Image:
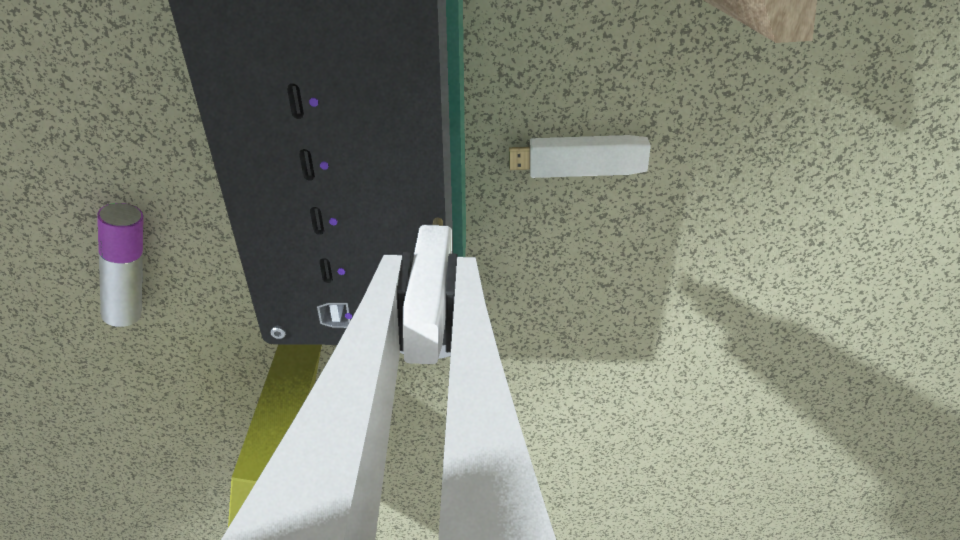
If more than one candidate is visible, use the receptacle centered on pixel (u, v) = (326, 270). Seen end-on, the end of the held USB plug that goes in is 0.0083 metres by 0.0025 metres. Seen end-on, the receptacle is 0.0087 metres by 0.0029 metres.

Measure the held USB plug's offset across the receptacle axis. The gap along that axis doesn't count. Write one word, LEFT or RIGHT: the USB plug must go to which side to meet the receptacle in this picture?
LEFT
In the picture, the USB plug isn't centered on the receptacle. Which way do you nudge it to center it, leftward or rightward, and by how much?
Leftward, 26.3 mm
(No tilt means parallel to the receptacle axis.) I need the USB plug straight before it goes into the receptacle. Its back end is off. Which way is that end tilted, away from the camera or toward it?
Toward the camera.
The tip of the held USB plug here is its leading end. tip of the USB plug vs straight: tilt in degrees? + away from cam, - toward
+6°
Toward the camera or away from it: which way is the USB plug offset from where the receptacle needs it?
Toward
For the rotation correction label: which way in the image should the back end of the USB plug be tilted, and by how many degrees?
Right, 2°
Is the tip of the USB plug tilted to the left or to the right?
The tip is tilted to the right.
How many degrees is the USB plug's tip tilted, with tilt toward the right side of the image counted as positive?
2°
